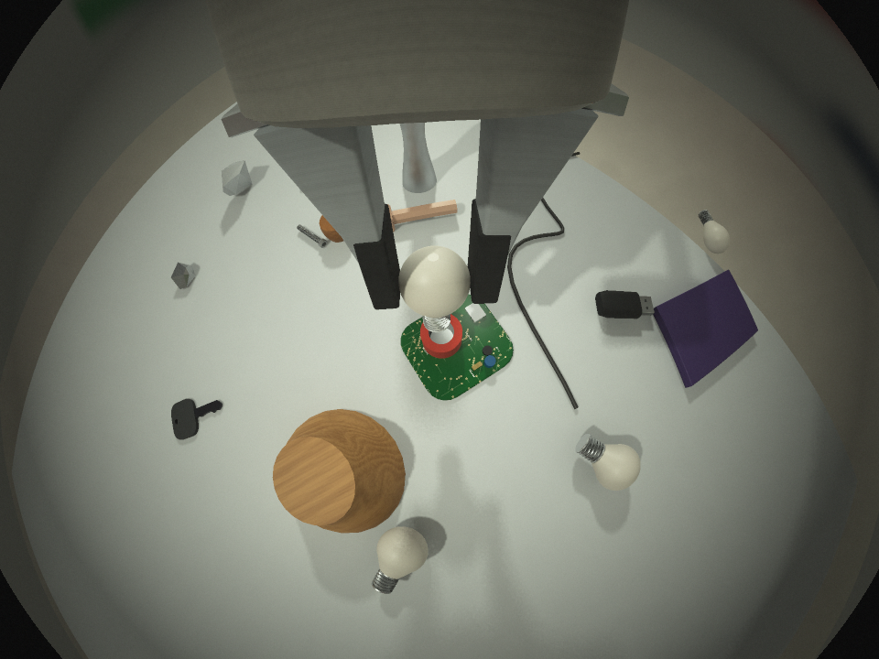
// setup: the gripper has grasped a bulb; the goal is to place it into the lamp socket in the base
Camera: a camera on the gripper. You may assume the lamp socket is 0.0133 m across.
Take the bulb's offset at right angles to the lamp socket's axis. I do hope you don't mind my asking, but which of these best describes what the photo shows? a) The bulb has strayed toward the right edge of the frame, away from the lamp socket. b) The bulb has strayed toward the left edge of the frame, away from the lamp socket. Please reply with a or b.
b
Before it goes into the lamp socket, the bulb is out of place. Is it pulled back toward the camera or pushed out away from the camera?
Pulled back
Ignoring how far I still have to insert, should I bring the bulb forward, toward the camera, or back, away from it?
I should bring it back.
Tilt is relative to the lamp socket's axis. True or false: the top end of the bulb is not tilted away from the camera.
False
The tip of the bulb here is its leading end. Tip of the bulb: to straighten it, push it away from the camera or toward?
Away
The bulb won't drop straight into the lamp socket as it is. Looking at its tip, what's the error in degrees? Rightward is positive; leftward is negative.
-2°
